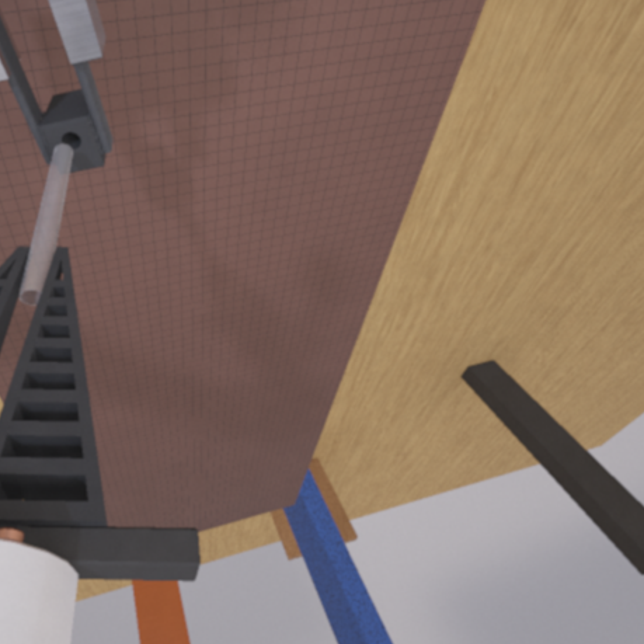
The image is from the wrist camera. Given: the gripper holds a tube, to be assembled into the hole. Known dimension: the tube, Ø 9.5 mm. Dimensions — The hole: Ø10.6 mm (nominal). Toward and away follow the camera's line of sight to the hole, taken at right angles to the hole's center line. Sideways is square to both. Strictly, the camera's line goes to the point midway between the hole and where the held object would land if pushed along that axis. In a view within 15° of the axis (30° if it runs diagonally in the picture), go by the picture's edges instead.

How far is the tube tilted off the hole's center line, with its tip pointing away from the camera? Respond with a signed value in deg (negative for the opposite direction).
-3
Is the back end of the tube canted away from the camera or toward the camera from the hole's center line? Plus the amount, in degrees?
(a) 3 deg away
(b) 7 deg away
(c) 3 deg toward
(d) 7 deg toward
a
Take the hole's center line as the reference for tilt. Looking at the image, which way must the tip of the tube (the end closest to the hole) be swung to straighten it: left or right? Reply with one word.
right
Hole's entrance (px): x=71, y=140
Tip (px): x=63, y=151
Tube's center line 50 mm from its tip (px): x=49, y=218
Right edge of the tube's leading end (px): x=72, y=154
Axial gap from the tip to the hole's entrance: 10.9 mm
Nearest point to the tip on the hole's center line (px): x=68, y=151
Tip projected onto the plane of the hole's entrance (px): x=66, y=141
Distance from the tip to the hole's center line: 2.5 mm
